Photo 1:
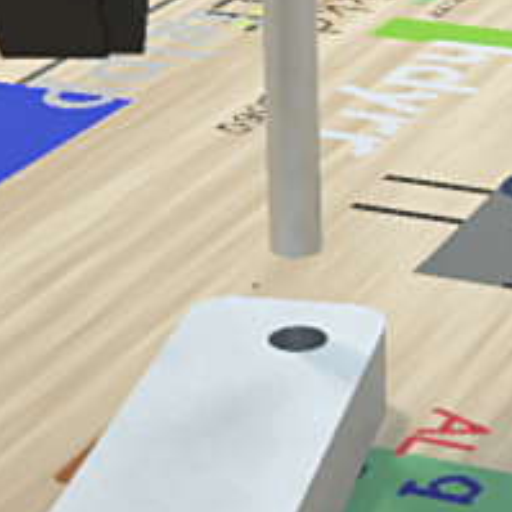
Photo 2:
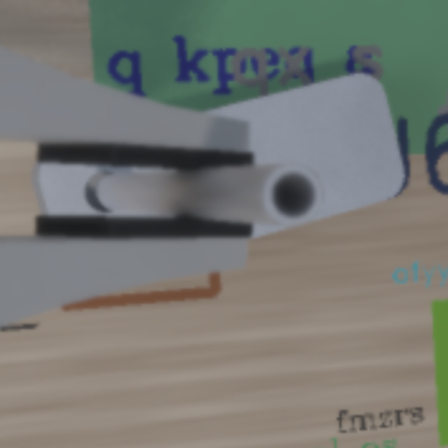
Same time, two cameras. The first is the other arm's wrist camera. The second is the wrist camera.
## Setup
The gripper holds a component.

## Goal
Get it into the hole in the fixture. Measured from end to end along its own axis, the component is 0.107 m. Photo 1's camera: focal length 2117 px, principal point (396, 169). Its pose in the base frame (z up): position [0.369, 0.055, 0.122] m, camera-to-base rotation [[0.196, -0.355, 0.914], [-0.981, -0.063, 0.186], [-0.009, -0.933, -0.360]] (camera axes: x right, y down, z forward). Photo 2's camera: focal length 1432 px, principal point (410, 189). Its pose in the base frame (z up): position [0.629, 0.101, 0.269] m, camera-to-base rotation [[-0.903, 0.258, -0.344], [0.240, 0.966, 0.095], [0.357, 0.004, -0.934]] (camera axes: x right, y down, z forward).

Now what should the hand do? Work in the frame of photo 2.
It's lined up and straight, so slide it straight in.
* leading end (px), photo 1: (295, 247)
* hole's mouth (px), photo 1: (298, 338)
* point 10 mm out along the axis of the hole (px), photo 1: (295, 262)
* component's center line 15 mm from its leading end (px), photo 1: (292, 127)
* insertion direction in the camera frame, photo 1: [0.01, 0.93, 0.36]
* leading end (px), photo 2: (115, 192)
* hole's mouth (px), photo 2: (105, 191)
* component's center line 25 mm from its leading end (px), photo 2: (142, 192)
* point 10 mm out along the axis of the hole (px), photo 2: (114, 192)
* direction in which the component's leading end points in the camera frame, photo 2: [-0.36, 0.00, 0.93]
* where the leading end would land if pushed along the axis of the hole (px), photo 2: (104, 191)
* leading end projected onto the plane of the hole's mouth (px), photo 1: (298, 338)
